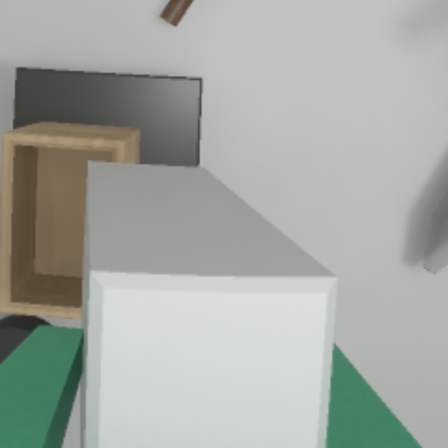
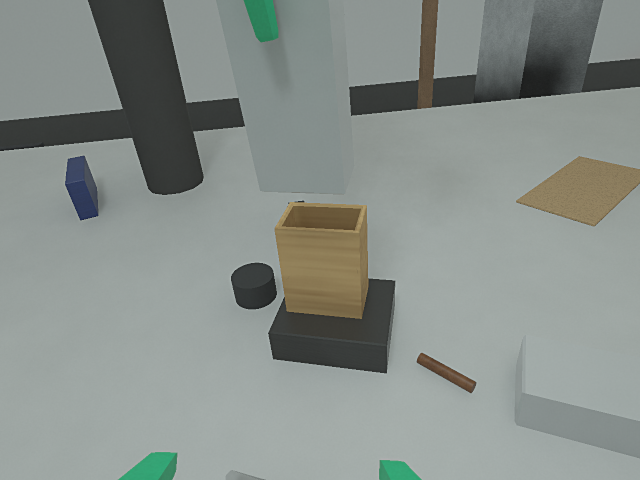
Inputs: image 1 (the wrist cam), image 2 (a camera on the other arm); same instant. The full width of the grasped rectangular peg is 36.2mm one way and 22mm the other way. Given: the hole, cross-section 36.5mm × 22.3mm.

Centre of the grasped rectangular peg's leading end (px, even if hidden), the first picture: [141, 256]
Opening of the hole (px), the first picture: [59, 229]
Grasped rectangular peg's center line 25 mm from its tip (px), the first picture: [150, 287]
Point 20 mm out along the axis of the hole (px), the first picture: [44, 244]
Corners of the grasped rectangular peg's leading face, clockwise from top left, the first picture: [94, 166], [197, 172], [188, 341], [86, 337]
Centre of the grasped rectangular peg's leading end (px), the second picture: [308, 180]
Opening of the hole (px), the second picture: [321, 215]
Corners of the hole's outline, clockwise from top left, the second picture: [293, 204], [361, 206], [354, 229], [280, 225]
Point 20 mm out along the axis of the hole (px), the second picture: [318, 179]
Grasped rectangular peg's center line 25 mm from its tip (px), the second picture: [300, 125]
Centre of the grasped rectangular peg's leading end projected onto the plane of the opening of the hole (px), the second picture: [313, 237]
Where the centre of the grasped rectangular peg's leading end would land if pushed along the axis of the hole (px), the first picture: [149, 232]
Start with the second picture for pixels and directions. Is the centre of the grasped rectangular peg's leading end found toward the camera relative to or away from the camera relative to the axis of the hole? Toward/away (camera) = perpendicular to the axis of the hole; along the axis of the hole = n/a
Toward
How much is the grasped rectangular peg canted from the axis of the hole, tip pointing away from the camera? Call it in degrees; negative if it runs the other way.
7
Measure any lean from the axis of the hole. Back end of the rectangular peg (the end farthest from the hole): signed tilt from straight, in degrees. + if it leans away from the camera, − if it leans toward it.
-7°
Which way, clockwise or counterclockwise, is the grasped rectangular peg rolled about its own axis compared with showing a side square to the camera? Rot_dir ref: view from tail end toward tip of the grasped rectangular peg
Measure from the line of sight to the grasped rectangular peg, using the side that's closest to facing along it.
Clockwise
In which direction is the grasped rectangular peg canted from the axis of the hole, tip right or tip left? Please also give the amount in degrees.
Right, 2°
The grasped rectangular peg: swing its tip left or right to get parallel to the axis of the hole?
Left
